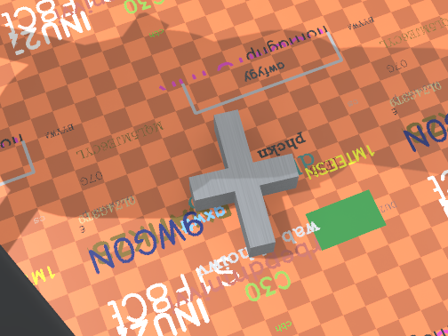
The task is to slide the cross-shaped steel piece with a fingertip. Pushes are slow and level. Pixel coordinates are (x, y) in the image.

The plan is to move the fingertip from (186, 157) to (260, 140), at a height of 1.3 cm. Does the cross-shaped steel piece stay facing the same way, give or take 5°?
No.
